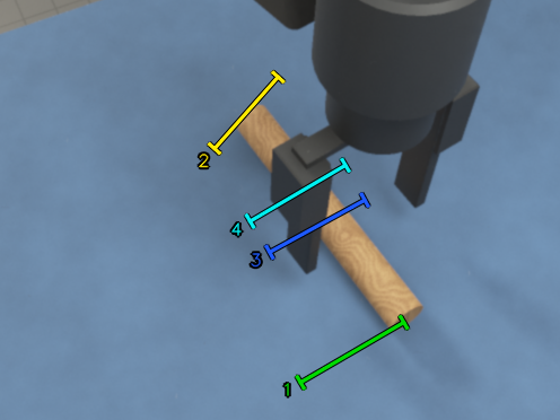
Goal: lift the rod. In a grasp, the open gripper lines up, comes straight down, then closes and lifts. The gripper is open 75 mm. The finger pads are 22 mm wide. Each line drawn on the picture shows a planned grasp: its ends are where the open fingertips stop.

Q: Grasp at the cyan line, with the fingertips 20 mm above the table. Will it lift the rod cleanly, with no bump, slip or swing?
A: No.
